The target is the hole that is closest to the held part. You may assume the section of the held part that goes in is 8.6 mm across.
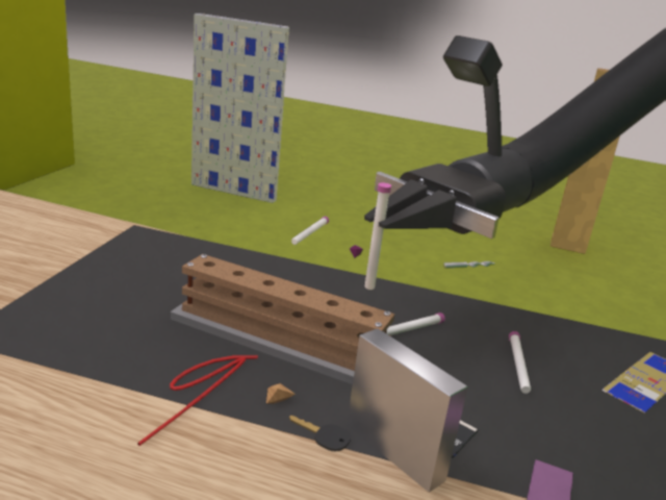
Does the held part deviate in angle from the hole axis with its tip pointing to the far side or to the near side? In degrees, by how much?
0°
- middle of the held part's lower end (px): (369, 287)
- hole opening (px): (366, 313)
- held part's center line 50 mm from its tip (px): (377, 234)
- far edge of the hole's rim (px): (366, 310)
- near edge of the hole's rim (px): (366, 317)
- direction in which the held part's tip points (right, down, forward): [-0.11, 0.90, 0.41]
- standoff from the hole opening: 26.4 mm
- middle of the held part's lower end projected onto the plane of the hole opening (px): (365, 313)
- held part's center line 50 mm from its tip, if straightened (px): (377, 234)
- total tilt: 0°
